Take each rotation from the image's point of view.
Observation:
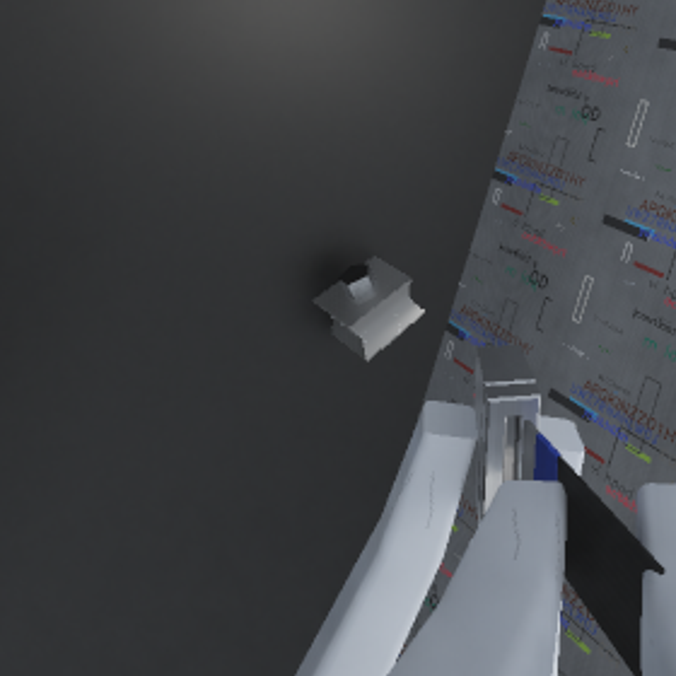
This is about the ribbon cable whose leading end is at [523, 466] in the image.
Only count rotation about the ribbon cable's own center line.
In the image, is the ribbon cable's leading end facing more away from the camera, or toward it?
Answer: away
